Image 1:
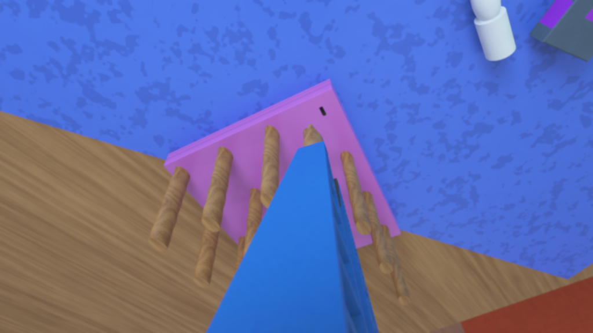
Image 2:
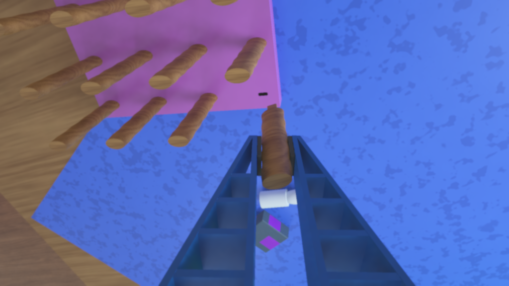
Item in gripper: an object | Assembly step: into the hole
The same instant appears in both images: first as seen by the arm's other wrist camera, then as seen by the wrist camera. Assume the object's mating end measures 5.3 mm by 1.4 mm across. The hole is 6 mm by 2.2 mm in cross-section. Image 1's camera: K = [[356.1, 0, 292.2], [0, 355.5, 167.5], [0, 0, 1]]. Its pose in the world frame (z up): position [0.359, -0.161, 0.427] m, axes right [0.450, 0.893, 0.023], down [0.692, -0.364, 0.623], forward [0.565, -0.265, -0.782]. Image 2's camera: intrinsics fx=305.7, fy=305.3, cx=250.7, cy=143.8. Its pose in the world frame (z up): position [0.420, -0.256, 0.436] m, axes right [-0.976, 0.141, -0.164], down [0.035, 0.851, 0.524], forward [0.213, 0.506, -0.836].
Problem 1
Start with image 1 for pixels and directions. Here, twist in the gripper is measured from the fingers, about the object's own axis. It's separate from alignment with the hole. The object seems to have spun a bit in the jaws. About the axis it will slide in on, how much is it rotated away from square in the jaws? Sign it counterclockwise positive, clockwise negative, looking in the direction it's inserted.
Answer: 19°
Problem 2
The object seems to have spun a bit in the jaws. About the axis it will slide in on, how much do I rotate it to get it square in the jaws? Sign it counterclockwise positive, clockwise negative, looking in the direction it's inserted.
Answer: -19°
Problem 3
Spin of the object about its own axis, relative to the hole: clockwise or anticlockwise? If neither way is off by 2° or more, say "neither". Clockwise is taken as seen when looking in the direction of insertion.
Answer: Anticlockwise
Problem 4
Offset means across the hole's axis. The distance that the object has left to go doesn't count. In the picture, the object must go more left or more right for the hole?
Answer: More right
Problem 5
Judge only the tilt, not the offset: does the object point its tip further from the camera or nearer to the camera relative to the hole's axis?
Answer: Further
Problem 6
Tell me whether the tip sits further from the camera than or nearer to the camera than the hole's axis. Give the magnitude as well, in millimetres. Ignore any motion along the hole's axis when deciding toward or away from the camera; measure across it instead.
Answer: Nearer, 7.4 mm
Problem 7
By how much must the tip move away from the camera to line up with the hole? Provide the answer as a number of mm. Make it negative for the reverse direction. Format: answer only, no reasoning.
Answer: 7.4
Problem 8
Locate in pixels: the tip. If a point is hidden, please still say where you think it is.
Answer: (313, 128)
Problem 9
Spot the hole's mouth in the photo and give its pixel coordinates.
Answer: (322, 111)
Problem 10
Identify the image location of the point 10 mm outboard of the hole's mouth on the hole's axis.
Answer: (324, 121)
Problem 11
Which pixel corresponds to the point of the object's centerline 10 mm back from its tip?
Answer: (313, 137)
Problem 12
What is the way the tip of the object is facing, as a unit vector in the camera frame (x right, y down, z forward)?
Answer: [0.03, -0.52, 0.85]
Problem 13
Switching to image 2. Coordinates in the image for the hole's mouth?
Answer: (263, 94)
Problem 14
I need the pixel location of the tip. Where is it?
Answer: (271, 105)
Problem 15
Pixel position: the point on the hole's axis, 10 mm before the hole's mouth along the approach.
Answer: (260, 100)
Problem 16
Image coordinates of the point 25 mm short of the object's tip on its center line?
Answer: (273, 128)
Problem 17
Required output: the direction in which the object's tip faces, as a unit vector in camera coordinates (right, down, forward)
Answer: [0.03, -0.52, 0.85]
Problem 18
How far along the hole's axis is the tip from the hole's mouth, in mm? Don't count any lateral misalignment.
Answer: 26.4 mm
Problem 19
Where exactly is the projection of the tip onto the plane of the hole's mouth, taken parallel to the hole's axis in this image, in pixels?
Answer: (276, 87)
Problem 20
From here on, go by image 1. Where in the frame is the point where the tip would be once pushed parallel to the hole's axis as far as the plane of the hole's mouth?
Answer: (309, 100)
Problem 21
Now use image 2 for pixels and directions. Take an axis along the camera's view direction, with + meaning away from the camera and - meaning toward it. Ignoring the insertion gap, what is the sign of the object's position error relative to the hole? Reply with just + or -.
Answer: -
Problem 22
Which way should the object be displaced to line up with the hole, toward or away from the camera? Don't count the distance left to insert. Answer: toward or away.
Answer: away
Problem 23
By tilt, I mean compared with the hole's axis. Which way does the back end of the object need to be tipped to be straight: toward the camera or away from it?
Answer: The back end needs to be tipped away from the camera.
